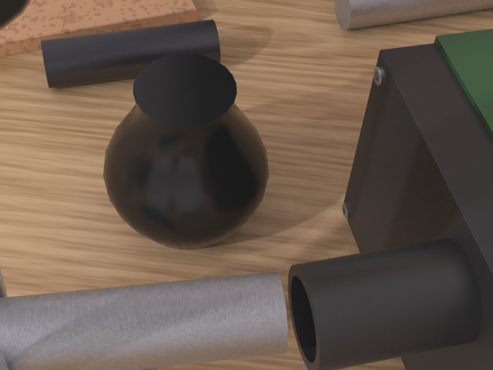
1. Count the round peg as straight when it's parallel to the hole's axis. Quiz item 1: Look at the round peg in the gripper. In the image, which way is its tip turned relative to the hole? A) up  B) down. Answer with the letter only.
B
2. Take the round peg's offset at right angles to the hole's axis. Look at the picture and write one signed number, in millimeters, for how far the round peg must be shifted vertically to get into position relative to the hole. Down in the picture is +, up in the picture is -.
+2.7 mm
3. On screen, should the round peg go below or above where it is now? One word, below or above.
below
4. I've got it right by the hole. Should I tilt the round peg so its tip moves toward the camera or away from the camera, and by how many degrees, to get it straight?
Tip away from the camera, 2°
